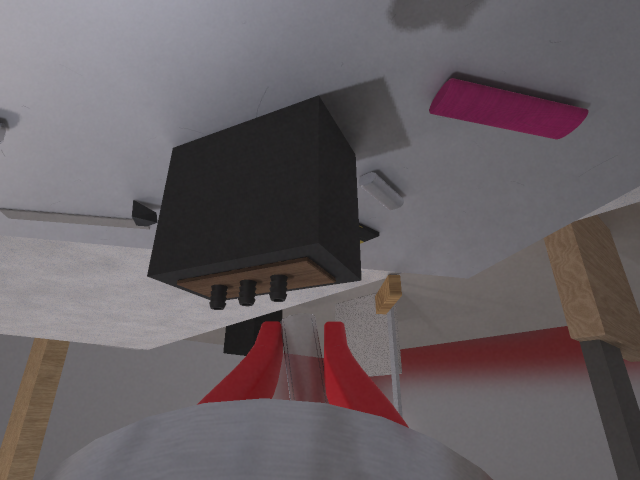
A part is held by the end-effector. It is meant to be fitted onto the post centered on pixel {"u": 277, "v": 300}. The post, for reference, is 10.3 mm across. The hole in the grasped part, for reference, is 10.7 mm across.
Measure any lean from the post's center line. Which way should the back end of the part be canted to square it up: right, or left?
It should be canted left.

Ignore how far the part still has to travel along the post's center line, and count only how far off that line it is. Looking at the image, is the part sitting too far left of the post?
No

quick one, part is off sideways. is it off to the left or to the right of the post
to the right

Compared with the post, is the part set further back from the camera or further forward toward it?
Further forward

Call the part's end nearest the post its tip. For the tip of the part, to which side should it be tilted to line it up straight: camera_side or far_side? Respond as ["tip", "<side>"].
["tip", "camera_side"]

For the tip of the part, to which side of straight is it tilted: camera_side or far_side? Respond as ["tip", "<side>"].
["tip", "far_side"]

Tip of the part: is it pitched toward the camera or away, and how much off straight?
Away, 6°
